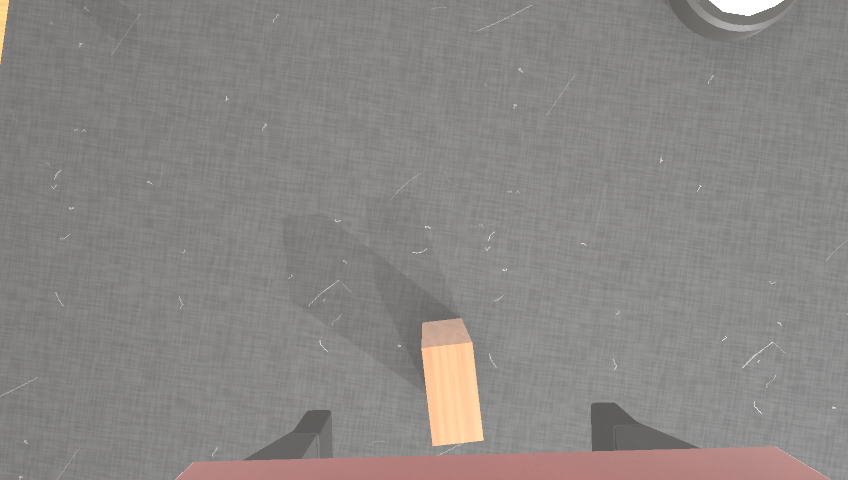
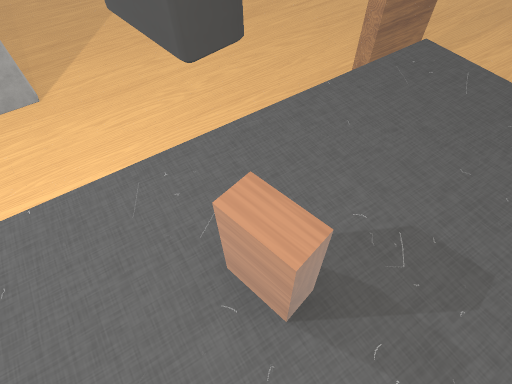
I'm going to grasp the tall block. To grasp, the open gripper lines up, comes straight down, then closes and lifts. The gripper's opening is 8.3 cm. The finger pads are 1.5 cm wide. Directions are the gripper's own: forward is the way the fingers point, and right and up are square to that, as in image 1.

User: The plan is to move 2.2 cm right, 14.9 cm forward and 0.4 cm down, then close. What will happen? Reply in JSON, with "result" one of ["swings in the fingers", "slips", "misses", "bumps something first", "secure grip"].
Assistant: {"result": "secure grip"}

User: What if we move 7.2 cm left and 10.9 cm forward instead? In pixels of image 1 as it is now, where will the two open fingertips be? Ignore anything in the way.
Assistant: (239, 358) and (390, 354)

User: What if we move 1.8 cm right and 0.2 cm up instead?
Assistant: (389, 430) and (648, 423)

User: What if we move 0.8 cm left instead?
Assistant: (308, 438) and (566, 431)
